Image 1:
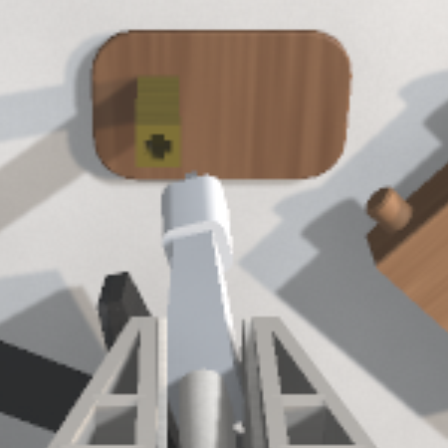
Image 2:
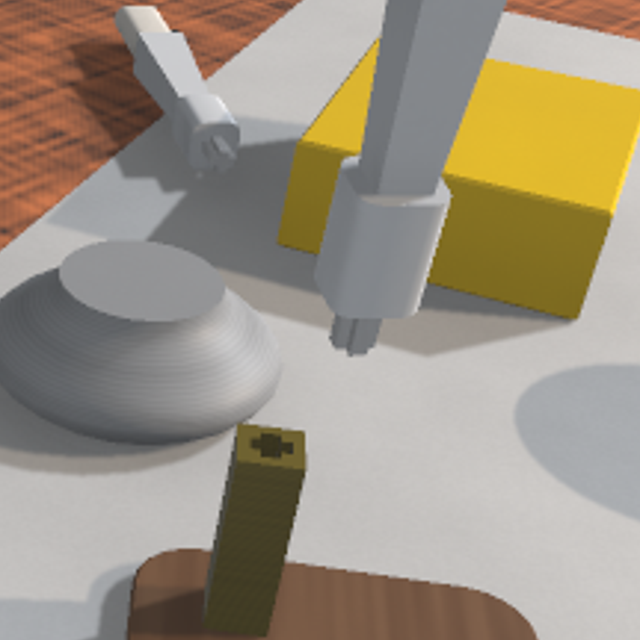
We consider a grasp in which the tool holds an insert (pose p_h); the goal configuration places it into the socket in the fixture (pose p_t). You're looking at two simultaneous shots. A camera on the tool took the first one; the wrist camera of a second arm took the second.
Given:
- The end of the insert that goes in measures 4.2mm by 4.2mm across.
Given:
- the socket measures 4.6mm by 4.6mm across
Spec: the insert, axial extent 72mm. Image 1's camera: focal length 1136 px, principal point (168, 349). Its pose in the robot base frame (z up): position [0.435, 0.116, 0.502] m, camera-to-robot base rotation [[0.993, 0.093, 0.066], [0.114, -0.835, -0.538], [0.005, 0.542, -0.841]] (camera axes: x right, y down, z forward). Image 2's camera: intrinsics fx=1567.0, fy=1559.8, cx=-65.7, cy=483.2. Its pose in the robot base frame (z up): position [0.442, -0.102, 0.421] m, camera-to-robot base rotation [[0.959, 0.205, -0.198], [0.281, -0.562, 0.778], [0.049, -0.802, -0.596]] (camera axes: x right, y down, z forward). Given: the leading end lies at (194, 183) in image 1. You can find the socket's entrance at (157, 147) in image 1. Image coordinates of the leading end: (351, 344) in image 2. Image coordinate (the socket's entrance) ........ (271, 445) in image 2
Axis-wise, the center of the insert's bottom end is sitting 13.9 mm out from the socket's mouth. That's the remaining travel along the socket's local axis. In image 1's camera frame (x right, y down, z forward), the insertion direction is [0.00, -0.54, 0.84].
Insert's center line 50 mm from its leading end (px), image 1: (205, 389)
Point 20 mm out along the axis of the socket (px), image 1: (157, 198)
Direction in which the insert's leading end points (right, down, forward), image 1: [-0.01, -0.61, 0.79]
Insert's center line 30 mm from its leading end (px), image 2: (423, 76)
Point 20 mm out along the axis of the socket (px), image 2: (306, 284)
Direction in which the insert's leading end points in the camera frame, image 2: [-0.04, 0.75, 0.67]
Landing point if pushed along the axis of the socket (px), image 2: (324, 454)
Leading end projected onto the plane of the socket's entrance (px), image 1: (192, 148)
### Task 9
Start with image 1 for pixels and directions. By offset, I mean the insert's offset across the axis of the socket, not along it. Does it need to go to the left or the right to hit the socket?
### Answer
left
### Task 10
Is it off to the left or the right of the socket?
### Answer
right
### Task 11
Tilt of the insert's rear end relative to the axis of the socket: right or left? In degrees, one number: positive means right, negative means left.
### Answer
0
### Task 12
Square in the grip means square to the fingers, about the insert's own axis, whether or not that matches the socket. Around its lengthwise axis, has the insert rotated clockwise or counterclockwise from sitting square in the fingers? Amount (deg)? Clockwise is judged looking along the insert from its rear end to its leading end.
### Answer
Can't tell exactly from this view: somewhere between 11 degrees counterclockwise and 41 degrees counterclockwise. I'd look again from closer, or from another side.
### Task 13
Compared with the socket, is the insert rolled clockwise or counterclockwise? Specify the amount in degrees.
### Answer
Unclear from this view: somewhere between 11 degrees clockwise and 19 degrees counterclockwise. A closer look or another angle would help.
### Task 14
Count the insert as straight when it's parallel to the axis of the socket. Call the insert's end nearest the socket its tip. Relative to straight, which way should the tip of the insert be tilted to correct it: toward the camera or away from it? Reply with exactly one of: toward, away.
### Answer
away
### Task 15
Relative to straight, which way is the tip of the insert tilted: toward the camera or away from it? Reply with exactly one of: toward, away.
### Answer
toward
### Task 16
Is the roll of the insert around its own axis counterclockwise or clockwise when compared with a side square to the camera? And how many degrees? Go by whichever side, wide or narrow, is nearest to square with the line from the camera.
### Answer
Can't tell exactly from this view: probably between 4 degrees clockwise and 25 degrees counterclockwise. I'd look again from closer, or from another side.
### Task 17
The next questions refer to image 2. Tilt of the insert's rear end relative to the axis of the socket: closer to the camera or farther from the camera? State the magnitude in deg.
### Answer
Closer, 5 degrees
